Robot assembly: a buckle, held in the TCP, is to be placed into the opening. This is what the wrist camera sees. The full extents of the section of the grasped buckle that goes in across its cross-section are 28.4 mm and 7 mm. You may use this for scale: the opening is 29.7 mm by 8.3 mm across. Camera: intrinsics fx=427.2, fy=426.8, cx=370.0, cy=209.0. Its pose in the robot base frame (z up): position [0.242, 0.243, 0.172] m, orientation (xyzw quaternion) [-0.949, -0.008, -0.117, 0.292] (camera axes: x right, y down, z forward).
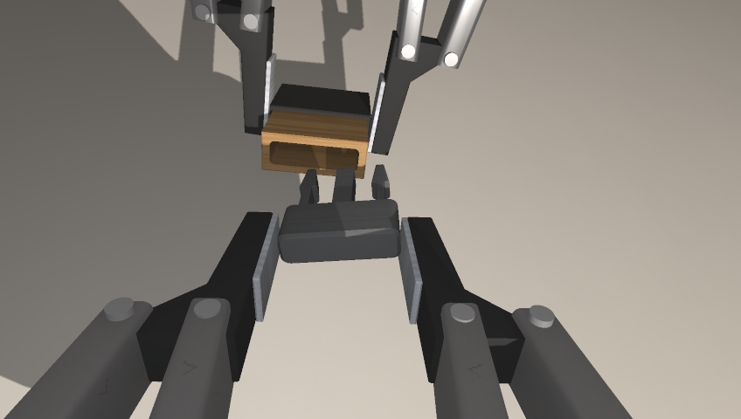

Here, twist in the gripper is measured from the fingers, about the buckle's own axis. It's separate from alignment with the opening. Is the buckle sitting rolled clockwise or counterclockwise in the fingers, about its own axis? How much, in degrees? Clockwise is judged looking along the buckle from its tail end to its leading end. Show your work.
Across its leading end, its midline runs from (309, 178) to (384, 173)
Square in the fingers, that would run from (308, 173) to (384, 178)
So it's rolled about 8° counterclockwise
Answer: 8° counterclockwise

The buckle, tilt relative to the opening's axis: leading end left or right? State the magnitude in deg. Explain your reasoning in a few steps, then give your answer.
Leading end at (346, 175)
30 mm back along its center line: (341, 229)
If it were straight, that would be at (344, 223)
The difference has a component of 2.7 px left
At about 3.61 px/mm, that's 2.7 / 3.61 = 0.7 mm
Its tail end leans asin(0.7 / 30) = 1° that way, so its leading end points right
Answer: 1° right

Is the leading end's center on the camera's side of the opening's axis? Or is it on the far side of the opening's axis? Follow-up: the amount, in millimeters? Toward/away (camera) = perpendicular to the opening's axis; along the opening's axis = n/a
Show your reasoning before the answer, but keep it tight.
Leading end at (346, 175), opening at (314, 156)
Gap along the axis ≈ 3.1 mm
Pushed straight in, it lands at (346, 171)
Its miss has a component of 10.9 px away from the camera
Scale that way ≈ 2.69 px/mm
Offset = 10.9 / 2.69 = 4.1 mm
Answer: 4.1 mm to the far side

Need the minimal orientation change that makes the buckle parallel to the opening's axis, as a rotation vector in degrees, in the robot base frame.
[-4, 1, 1]

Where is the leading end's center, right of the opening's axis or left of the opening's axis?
Right

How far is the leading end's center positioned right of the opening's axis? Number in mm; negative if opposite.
11.5

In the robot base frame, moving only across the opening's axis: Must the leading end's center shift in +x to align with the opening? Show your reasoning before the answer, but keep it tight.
Move right ≈ -11.5 mm, along [0.99, -0.10, 0.07]
Move away from the camera ≈ -4.1 mm, along [0.03, -0.42, -0.91]
x: -11.5 × 0.99 + -4.1 × 0.03 = -11.5 mm
Answer: No

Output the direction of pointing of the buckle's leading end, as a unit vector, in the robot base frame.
[0.14, 0.92, -0.35]

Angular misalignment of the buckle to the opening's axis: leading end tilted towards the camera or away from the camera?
Towards

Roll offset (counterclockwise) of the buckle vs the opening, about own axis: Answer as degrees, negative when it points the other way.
11

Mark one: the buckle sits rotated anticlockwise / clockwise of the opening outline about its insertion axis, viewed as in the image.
anticlockwise

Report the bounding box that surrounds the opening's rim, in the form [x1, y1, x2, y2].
[269, 140, 359, 171]

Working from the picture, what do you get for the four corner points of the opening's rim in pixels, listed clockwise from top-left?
(269, 140), (359, 149), (357, 171), (269, 163)

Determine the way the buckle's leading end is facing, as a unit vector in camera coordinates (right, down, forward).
[0.01, -0.56, 0.83]

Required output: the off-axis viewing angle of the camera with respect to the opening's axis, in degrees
24

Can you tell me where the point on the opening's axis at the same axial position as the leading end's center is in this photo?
(313, 160)
